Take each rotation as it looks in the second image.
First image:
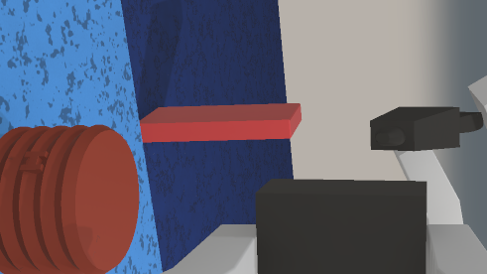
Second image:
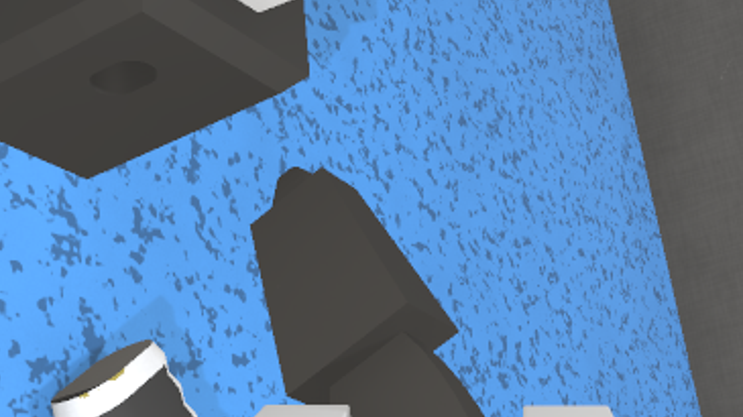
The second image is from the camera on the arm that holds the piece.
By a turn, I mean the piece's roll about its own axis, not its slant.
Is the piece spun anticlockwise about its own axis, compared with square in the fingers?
Yes
